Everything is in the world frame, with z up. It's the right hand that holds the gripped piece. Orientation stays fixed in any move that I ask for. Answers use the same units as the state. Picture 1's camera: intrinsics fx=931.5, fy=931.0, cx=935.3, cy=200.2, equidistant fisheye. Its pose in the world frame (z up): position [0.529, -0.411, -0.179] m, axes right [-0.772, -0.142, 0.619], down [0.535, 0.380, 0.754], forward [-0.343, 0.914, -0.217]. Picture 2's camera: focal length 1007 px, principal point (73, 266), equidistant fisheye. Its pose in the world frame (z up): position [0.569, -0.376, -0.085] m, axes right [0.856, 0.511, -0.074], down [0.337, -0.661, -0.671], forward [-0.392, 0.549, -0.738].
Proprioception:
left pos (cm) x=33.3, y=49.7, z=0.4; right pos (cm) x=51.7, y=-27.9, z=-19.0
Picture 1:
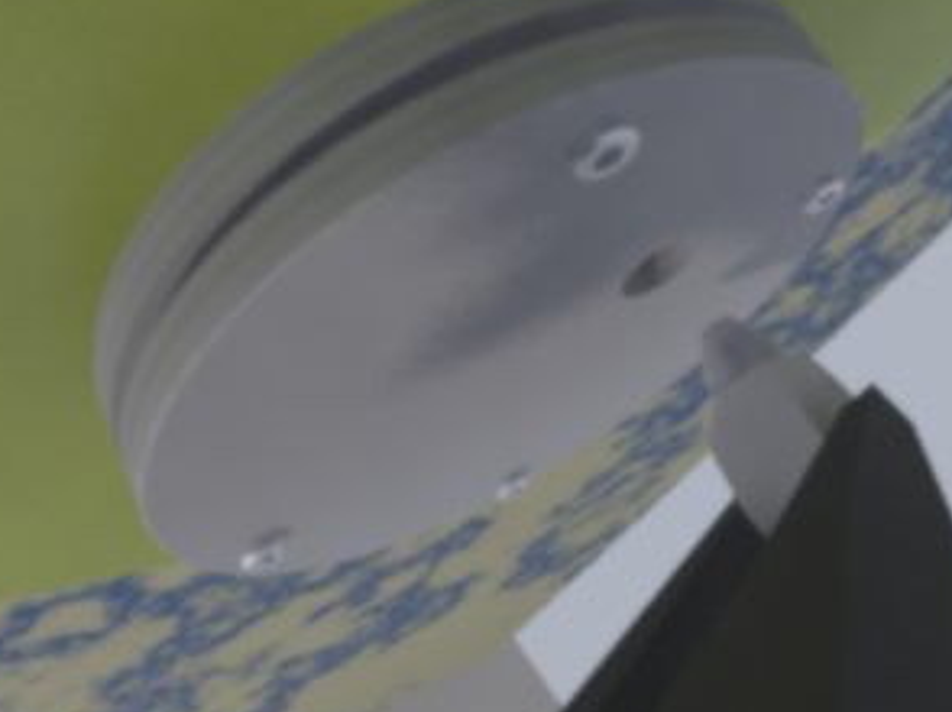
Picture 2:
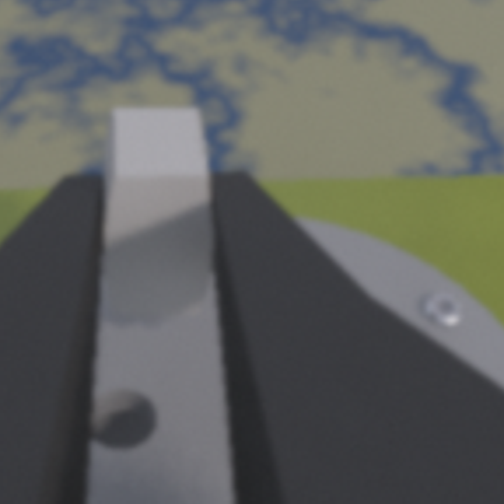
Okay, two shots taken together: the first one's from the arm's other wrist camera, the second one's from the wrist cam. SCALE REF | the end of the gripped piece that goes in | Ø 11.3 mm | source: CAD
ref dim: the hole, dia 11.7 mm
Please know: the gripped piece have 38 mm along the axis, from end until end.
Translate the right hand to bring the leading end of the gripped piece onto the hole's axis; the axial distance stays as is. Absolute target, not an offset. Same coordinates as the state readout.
x=52.0, y=-29.5, z=-19.0

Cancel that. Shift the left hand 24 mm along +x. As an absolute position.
x=35.7, y=49.7, z=0.4
